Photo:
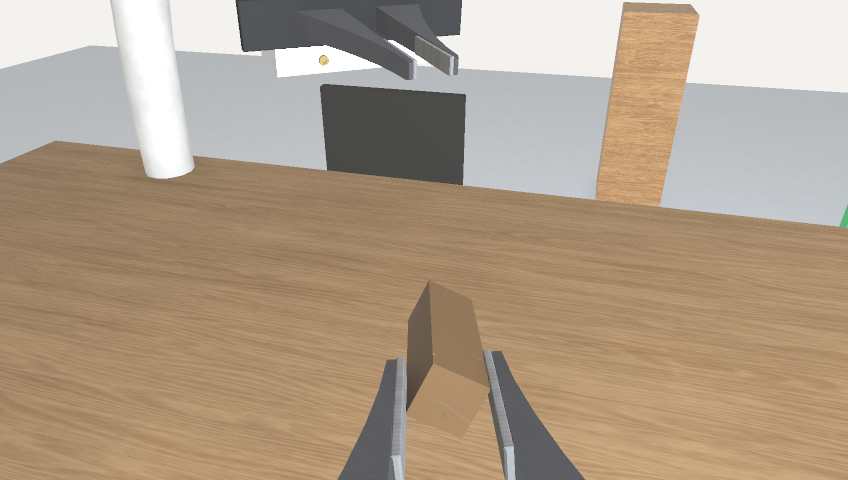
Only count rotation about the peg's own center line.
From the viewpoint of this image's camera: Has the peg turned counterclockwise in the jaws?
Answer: no
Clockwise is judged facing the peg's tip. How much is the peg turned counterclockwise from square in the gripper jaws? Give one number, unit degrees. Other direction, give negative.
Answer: 31
